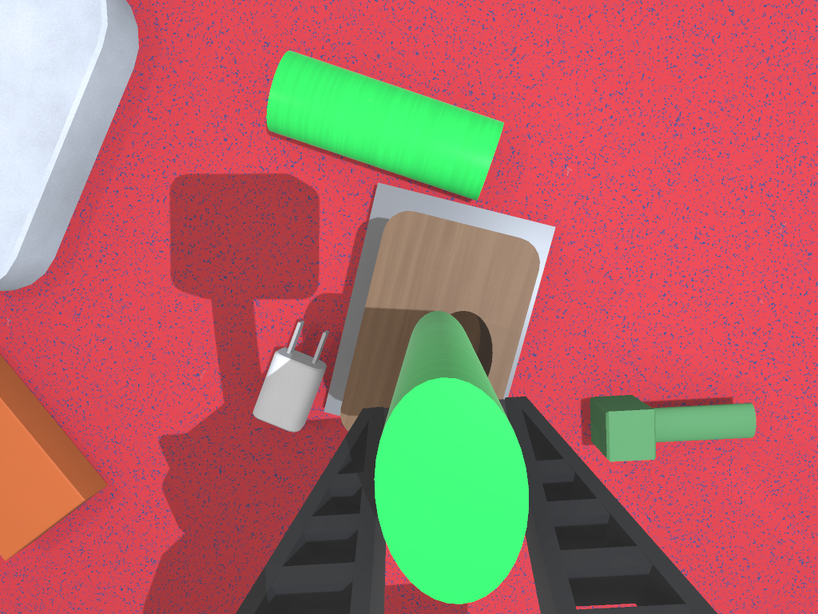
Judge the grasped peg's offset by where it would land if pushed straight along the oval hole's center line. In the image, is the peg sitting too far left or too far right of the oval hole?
Left
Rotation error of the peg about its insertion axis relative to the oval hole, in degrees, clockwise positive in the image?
-19
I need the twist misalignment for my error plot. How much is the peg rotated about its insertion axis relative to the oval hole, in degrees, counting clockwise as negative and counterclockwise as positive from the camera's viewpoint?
19°
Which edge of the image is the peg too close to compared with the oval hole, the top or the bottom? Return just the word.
top
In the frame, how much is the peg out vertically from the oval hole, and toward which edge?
0.8 mm, toward the top edge
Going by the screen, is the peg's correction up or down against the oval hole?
The correction is down on the screen.
